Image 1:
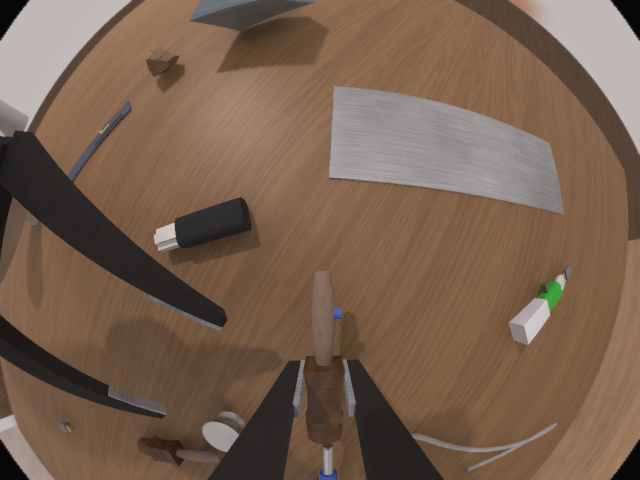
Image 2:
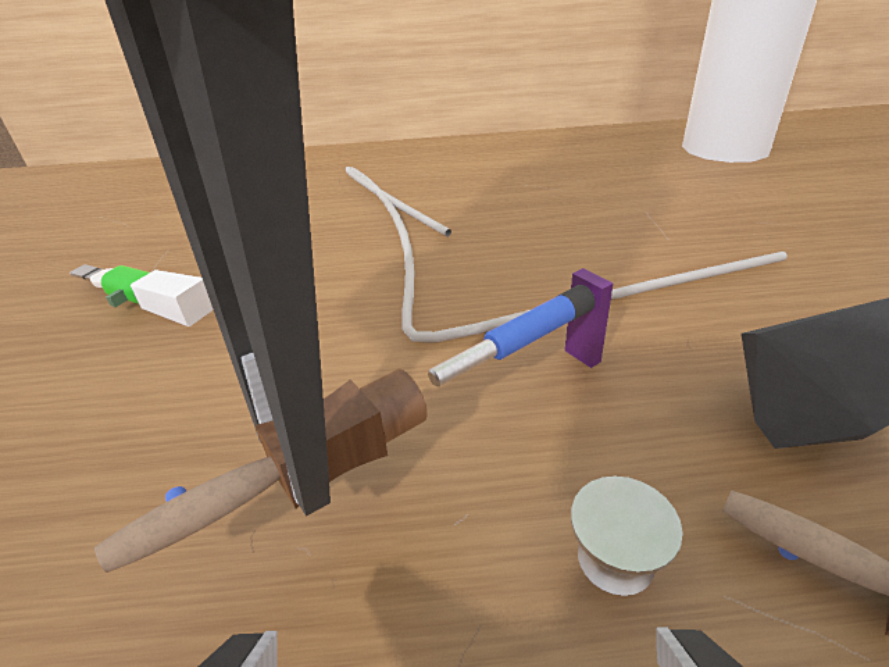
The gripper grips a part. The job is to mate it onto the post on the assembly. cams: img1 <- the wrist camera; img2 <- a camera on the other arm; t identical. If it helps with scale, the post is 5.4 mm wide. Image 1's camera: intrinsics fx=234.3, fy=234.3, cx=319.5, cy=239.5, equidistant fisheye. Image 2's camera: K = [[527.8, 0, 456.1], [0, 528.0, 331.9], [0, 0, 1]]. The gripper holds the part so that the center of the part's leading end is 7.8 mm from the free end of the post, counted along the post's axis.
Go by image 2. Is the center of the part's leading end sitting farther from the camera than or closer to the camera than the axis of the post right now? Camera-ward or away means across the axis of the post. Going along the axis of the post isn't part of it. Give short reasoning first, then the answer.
Image 2: leading end at [411, 395], post at [432, 378]
Image 1: leading end at [324, 433], post at [327, 445]
Let g be the gap along the axis, d the offset away from image 2's camera, and s the offset downward in image 2
s ≈ 1.1 mm
In image 2 it looks 6.8 mm out along the axis: 0.92 g + 0.39 d = 6.8
In image 1 it looks -1.5 mm across the axis (right is positive): 0.67 d - 0.74 s = -1.5
Solving: g = 7.8 mm, d = -1.0 mm
=> Closer
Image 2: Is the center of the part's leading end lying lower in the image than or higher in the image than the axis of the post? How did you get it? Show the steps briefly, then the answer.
Leading end at [411, 395], post at [432, 378]
Gap along the axis ≈ 7.8 mm
Pushed straight on, it lands at [435, 381]
Its miss has a component of 4.3 px down in the image
Scale that way ≈ 3.77 px/mm
Offset = 4.3 / 3.77 = 1.1 mm
=> Lower
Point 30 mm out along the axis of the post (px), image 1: [327, 394]
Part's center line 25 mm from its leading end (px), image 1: [324, 388]
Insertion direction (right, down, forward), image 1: [0.01, 0.99, -0.11]
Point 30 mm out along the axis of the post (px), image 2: [330, 433]
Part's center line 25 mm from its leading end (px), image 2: [322, 442]
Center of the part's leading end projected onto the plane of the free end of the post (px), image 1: [324, 445]
